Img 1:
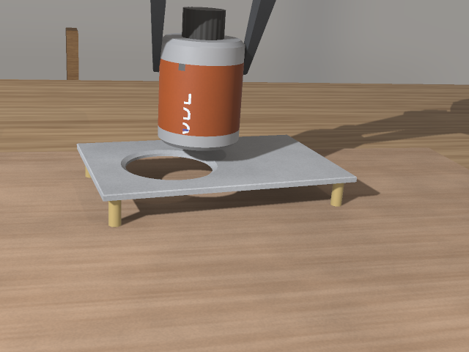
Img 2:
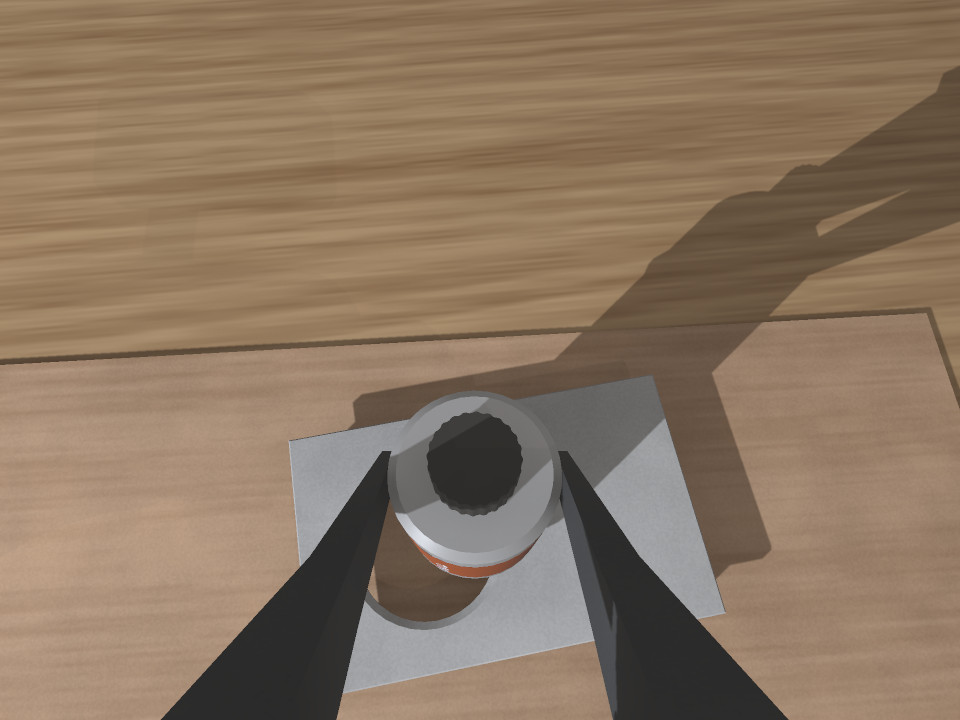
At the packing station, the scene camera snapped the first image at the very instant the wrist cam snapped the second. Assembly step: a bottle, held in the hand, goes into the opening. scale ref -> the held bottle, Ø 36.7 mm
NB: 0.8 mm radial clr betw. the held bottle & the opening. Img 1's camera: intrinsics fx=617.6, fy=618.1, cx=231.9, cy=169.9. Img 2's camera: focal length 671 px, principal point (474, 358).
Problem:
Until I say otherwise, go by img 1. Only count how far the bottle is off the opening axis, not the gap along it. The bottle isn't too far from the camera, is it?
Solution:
Yes, it is.

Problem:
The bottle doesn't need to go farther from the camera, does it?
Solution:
No, it doesn't.

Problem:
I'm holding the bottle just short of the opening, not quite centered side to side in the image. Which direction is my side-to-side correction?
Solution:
Leftward.

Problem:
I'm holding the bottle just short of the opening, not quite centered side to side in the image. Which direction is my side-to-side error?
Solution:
Rightward.
